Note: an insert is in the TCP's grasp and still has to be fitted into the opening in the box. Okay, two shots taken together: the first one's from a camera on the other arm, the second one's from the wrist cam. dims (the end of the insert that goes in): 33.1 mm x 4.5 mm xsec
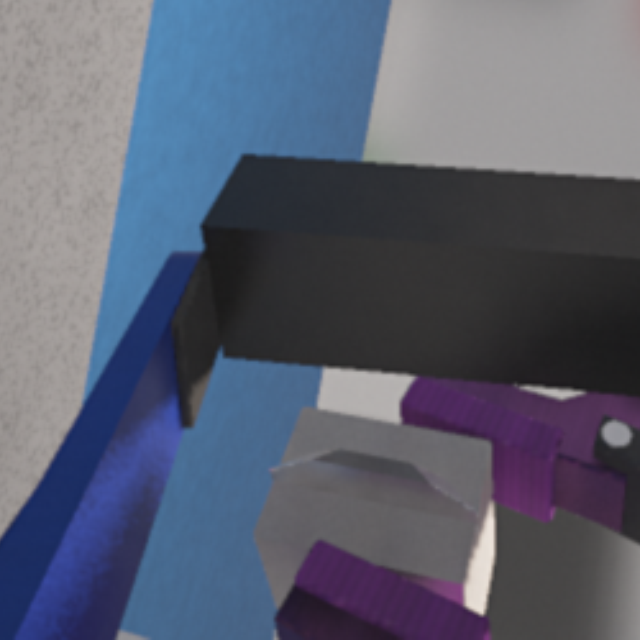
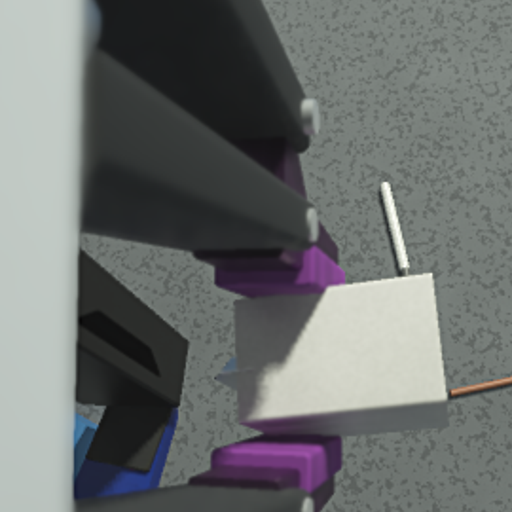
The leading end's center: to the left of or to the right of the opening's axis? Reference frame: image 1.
Left
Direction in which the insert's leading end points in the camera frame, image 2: [-0.98, 0.11, 0.18]
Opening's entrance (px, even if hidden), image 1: (425, 347)
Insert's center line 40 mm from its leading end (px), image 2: (439, 358)
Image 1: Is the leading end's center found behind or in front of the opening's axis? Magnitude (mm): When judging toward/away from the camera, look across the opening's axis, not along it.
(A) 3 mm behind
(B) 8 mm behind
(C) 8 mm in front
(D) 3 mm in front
D
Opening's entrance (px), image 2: (124, 341)
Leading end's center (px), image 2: (231, 382)
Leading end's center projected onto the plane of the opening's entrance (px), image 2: (139, 380)
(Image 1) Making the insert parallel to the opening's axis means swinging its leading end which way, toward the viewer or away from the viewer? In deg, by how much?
Away, 7°
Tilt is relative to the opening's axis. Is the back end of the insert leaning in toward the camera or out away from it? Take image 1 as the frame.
away
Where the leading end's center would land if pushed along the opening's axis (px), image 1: (365, 371)
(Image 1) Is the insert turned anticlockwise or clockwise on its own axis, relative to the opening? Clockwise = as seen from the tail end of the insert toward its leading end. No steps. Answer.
Anticlockwise
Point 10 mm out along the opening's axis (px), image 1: (427, 395)
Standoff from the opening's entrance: 19 mm
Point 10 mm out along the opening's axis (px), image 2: (173, 342)
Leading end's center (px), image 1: (372, 463)
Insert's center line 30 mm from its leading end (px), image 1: (388, 561)
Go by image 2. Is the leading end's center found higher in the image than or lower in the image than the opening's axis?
Lower
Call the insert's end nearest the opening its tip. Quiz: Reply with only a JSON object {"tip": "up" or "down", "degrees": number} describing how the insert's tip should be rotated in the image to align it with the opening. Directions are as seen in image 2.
{"tip": "up", "degrees": 7}
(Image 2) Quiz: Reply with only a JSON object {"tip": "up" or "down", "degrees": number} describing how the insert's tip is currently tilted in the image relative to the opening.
{"tip": "down", "degrees": 7}
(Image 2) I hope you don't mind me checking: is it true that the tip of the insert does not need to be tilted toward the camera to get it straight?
Yes
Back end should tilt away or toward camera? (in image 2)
toward
